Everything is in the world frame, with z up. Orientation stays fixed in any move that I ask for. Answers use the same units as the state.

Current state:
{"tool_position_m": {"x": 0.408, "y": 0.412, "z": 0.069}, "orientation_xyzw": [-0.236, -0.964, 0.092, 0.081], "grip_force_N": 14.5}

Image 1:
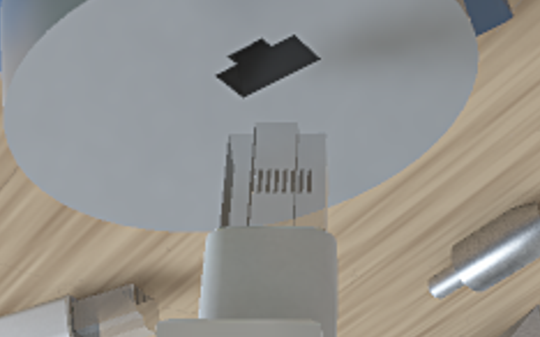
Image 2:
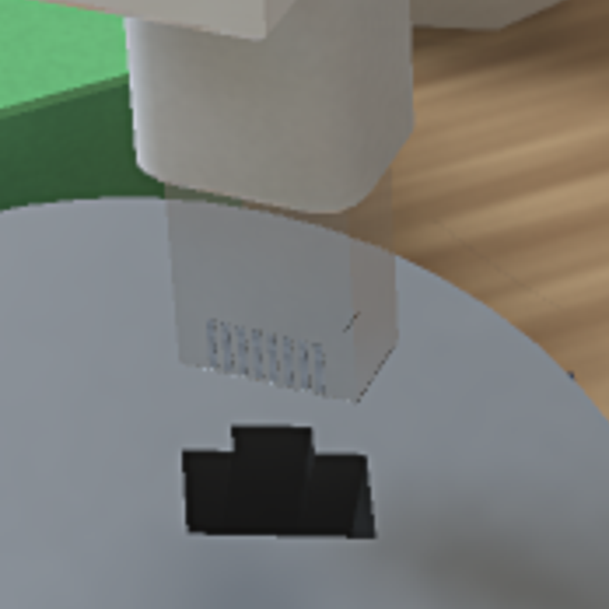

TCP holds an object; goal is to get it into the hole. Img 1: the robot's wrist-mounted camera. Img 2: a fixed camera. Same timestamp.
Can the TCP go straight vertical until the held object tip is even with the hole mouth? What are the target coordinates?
{"x": 0.408, "y": 0.412, "z": 0.056}
